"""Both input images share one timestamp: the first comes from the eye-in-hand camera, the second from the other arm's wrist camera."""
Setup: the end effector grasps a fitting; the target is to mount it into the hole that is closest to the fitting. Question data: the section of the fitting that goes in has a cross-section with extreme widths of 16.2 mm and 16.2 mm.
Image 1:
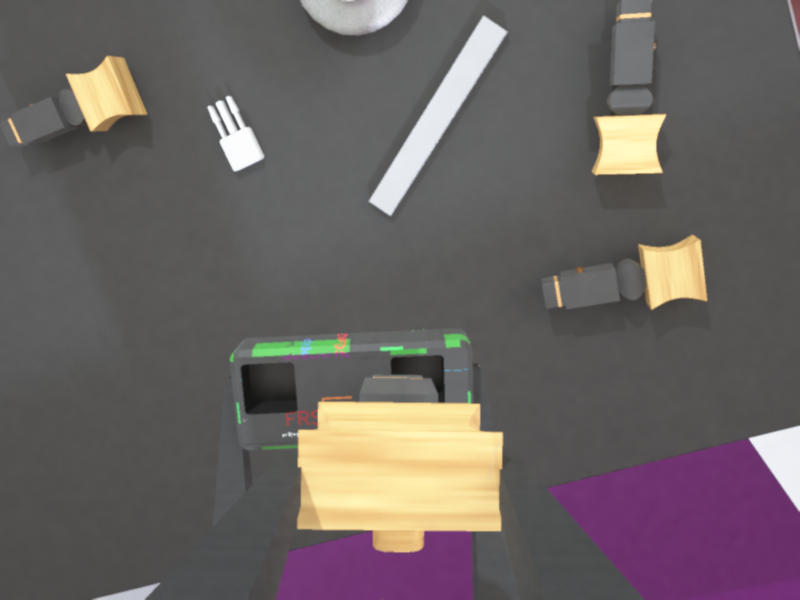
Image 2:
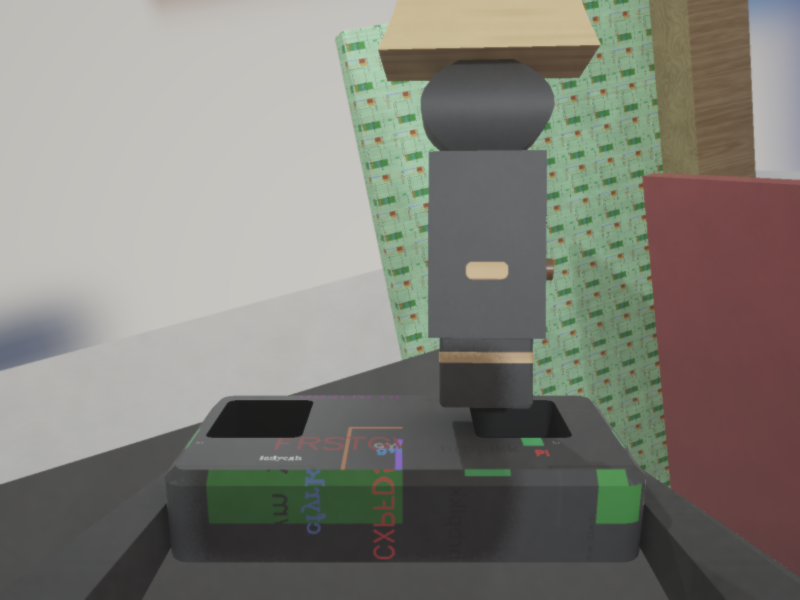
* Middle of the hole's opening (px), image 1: (418, 381)
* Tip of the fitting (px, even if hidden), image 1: (397, 399)
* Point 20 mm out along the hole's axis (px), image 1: (421, 404)
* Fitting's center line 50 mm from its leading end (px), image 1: (398, 431)
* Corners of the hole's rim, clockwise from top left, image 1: (390, 357), (443, 354), (445, 405), (392, 407)
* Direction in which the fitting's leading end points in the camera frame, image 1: [-0.02, -0.01, 1.00]
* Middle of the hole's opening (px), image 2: (517, 417)
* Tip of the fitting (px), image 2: (483, 400)
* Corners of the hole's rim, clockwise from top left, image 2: (467, 400), (553, 400), (573, 437), (476, 437)
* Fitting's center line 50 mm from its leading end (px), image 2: (484, 128)
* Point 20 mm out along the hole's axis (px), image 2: (521, 317)
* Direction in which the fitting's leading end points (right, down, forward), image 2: [0.00, 1.00, 0.03]
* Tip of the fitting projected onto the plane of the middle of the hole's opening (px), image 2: (482, 426)
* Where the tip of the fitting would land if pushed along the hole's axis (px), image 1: (397, 393)
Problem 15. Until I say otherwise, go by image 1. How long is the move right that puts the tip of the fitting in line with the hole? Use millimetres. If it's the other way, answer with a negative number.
7
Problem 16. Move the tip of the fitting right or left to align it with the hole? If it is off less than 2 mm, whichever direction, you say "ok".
Right
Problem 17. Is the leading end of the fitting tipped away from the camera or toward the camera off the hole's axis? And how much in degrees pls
Away, 12 degrees
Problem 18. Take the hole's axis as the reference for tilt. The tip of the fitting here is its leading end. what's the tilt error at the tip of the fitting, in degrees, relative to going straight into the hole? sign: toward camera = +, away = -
-12°
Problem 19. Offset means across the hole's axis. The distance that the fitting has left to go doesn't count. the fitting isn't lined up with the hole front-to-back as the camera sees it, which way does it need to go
forward, toward the camera
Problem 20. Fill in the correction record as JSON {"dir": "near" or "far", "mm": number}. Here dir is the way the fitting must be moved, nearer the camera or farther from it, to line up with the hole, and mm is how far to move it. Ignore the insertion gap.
{"dir": "near", "mm": 4}
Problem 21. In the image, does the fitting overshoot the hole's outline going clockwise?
Yes.
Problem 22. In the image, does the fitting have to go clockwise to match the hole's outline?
No.
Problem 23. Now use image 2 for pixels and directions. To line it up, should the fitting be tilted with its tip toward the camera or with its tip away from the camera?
Tilt it 12° with its tip away from the camera.
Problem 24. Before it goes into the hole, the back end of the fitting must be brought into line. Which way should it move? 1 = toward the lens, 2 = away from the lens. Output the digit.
1
